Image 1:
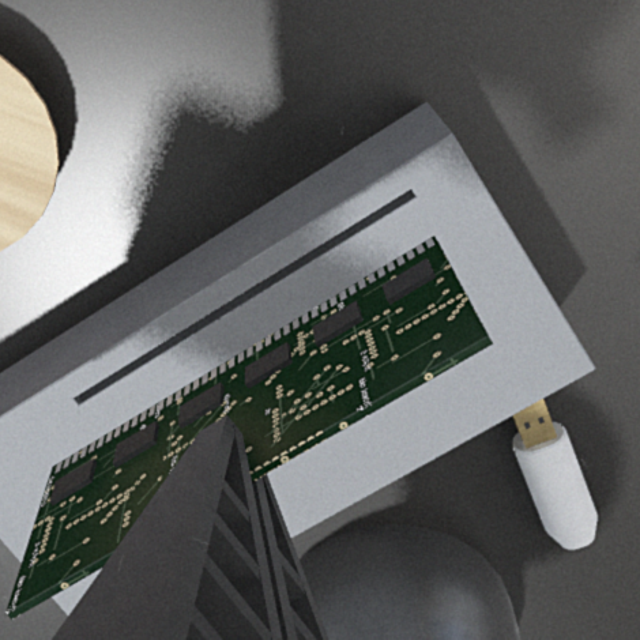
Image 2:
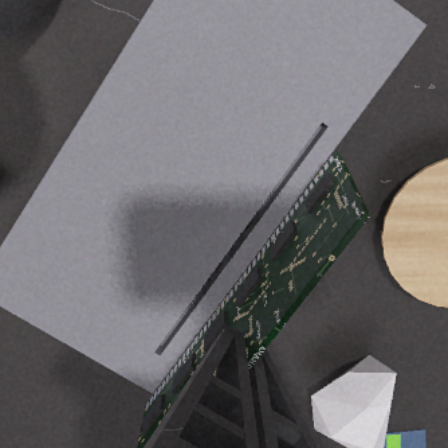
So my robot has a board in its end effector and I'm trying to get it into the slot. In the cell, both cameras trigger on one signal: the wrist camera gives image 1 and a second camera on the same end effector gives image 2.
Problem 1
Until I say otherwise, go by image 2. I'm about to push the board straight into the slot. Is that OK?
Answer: Yes. It's lined up and straight, so slide it straight in.
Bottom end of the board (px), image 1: (237, 358)
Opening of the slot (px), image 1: (238, 301)
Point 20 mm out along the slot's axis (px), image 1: (237, 341)
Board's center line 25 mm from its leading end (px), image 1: (236, 424)
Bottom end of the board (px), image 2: (237, 287)
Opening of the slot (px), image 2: (236, 245)
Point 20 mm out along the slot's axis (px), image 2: (236, 274)
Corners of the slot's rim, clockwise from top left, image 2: (318, 127), (324, 131), (162, 352), (157, 348)
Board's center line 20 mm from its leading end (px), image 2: (237, 324)
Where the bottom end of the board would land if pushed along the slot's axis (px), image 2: (237, 245)
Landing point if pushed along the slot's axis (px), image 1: (237, 301)
